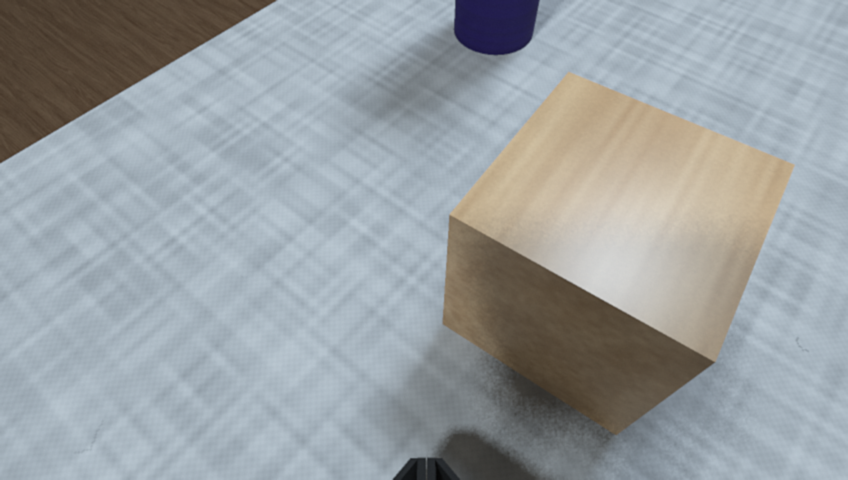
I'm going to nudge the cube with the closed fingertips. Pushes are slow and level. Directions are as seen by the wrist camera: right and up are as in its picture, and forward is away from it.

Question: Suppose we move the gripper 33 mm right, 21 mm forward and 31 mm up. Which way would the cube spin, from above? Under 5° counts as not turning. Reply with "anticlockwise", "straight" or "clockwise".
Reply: straight
